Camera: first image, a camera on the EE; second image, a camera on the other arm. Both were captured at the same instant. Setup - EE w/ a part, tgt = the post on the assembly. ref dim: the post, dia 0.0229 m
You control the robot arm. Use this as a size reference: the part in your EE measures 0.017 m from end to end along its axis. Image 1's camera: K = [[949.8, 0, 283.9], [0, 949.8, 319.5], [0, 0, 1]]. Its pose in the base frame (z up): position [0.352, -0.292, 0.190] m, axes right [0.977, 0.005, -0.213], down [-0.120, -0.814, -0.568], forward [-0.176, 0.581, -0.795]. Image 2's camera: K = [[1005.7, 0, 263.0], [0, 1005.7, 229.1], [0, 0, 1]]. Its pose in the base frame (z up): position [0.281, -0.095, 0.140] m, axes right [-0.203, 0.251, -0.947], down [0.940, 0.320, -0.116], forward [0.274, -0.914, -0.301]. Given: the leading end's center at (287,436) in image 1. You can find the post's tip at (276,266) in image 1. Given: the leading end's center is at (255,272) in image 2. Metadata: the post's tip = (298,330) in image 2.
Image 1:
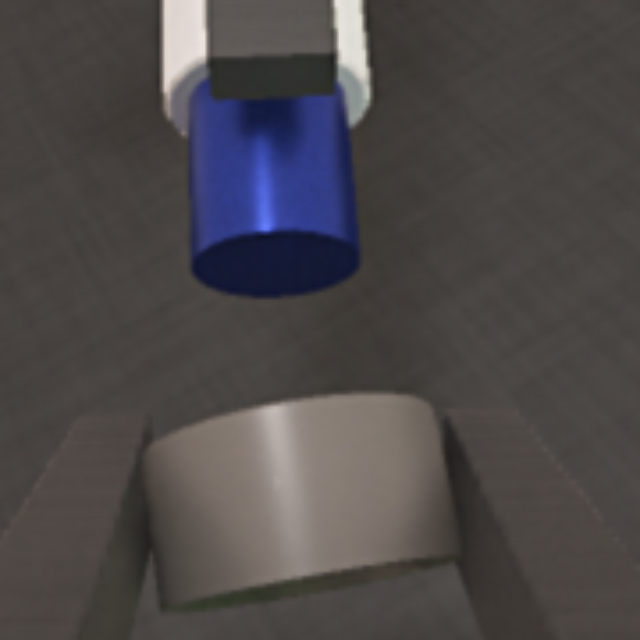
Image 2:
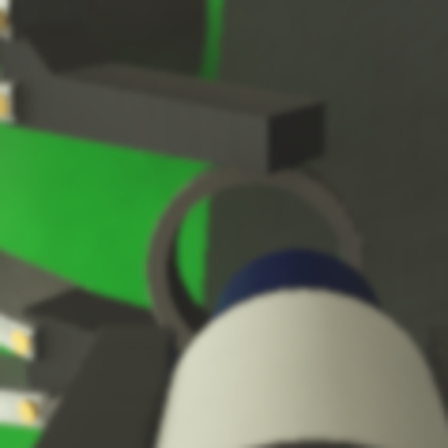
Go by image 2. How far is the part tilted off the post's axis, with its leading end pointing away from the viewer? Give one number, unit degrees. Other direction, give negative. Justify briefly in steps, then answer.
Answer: Leading end at (255,272)
10 mm back along its center line: (257,260)
If it were straight, that would be at (256,253)
The difference has a component of 6.7 px away from the viewer
At about 5.71 px/mm, that's 6.7 / 5.71 = 1.2 mm
Its tail end leans asin(1.2 / 10) = 7° that way, so its leading end points toward the viewer
=> -7

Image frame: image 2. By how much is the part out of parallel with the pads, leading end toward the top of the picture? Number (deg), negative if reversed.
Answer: +9
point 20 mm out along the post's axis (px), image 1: (284,411)
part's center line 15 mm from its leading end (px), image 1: (310,564)
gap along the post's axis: 24.8 mm
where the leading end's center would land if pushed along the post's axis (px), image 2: (251,331)
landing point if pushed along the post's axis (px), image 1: (277,247)
